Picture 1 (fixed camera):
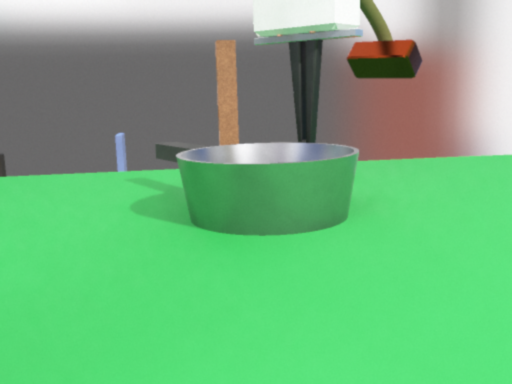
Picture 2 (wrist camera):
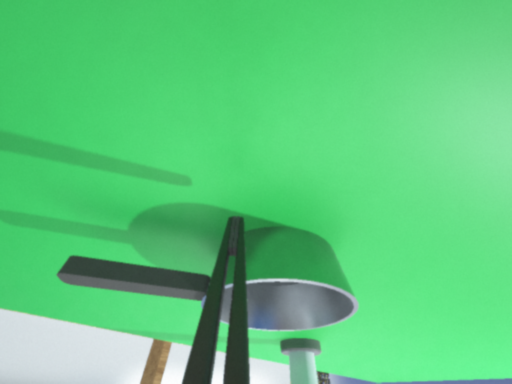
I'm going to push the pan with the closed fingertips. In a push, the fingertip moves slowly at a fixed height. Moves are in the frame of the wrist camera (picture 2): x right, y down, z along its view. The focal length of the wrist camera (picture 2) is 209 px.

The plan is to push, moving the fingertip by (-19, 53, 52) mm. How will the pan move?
It slides, and turns counterclockwise by about 25° (seen from above).

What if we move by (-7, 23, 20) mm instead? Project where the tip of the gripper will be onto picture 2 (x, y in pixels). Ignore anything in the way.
(229, 248)

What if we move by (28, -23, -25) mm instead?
(286, 181)
